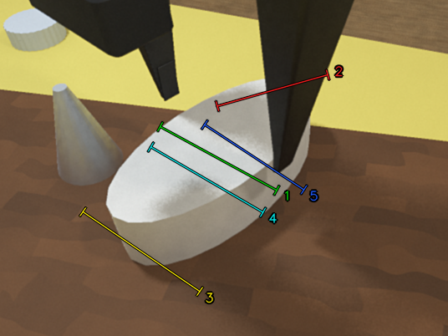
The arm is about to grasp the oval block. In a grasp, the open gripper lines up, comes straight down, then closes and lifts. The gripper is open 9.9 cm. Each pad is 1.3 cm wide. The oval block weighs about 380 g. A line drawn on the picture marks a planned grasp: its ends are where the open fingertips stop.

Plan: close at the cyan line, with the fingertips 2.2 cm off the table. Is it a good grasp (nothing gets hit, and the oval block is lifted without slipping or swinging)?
Yes
